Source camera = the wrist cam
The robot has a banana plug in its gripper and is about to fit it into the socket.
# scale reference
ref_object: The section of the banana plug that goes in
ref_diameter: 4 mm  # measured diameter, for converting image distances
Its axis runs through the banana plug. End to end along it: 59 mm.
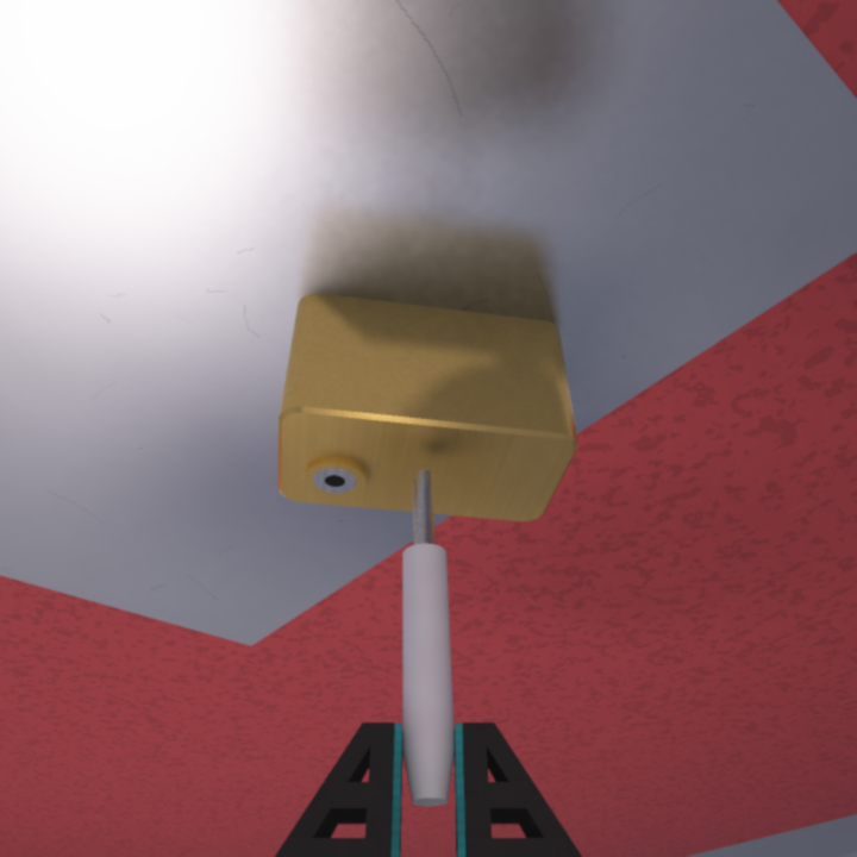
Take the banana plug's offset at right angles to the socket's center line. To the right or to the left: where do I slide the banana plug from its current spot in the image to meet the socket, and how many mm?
To the left, 17.4 mm
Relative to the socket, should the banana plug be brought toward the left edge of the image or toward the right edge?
It should be brought toward the left edge.
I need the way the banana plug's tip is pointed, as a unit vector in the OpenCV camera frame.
[-0.02, -0.78, 0.63]
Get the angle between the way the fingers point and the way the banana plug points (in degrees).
1
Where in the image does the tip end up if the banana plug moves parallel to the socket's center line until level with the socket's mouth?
[422, 462]
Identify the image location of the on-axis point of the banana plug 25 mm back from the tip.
[425, 590]
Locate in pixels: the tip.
[422, 473]
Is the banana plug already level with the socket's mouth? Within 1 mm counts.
No
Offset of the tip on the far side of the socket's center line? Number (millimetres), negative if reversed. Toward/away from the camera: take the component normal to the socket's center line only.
-7.9
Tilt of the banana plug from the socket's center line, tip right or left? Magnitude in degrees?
1° left
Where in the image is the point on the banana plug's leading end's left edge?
[415, 473]
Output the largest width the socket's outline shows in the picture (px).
21
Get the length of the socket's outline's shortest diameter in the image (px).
12
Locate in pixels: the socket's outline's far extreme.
[335, 486]
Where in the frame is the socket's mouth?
[334, 480]
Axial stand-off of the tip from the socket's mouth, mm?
2.7 mm
